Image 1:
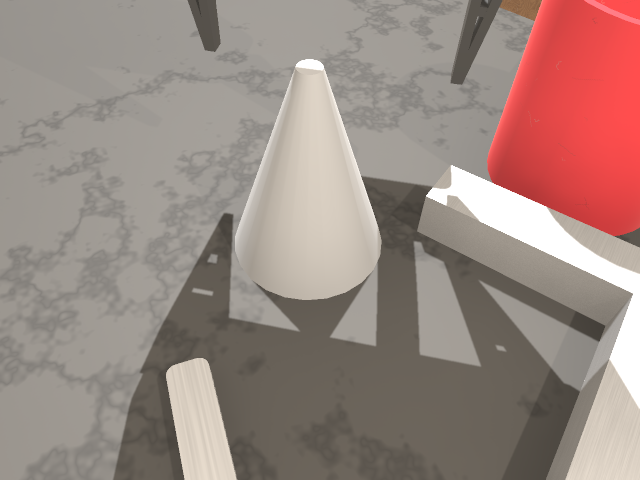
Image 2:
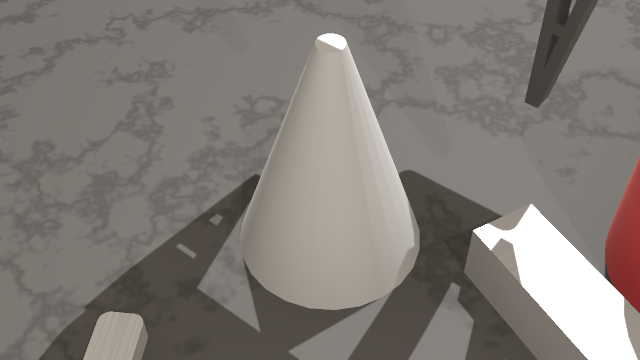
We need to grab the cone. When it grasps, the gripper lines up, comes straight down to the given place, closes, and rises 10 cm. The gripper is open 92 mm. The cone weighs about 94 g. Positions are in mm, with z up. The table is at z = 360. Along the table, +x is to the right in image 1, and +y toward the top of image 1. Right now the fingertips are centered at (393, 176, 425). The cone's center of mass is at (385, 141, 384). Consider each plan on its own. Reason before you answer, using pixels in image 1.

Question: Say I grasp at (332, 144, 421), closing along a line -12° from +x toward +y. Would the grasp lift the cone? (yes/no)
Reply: Open fingertips: (40, 101) and (287, 138)
Their height above the table: 61 mm
Way in: a finger hits the cone at (300, 81).
Answer: no

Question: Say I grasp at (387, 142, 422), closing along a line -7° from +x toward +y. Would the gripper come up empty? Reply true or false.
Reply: Open fingertips: (188, 110) and (449, 134)
Their height above the table: 62 mm
Way in: clear.
The fingers overlap it by 22 mm from their tips.
Width at the pads: 22 mm
Once gripped, the pads press on it about 20° from head-on.
Weight: about 94 g
Center of mass: (308, 199), 1 mm horizontally from the middle of where it's gripped
The pads can hold that.
Answer: false

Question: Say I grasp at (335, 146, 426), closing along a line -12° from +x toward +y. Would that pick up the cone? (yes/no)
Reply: Open fingertips: (45, 85) and (294, 122)
Their height above the table: 66 mm
Way in: a finger hits the cone at (297, 71).
Answer: no

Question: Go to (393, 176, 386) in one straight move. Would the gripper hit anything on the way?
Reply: Path of the gripper's tip: (331, 62) to (328, 140)
Height above the table: 65 mm to 26 mm
Nothing is in the way.
Answer: No.

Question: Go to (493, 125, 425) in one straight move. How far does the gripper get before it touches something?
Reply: Path of the gripper's tip: (331, 62) to (639, 153)
Height above the table: 65 mm to 65 mm
Nothing is in the way.
Answer: All the way
